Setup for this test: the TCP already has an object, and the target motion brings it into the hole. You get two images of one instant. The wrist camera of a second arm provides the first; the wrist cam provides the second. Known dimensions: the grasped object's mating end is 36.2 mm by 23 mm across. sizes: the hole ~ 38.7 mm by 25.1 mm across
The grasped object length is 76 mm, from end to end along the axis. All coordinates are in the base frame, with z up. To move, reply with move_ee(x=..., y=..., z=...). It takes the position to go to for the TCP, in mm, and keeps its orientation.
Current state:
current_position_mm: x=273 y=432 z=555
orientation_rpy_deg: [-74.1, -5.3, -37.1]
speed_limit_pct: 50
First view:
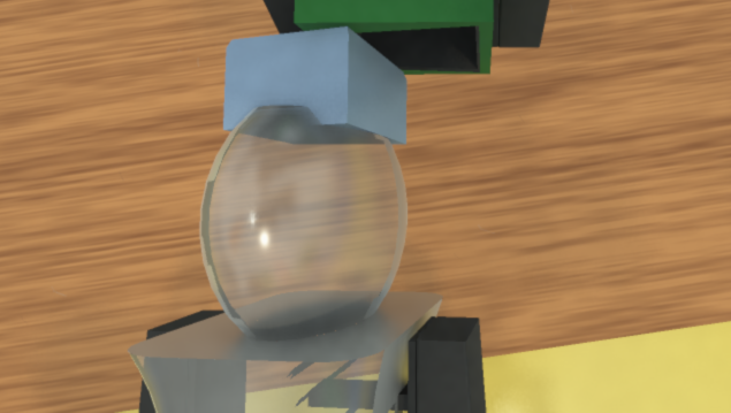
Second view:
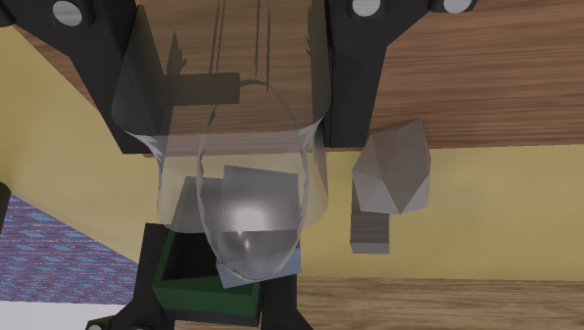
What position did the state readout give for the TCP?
x=273 y=432 z=555
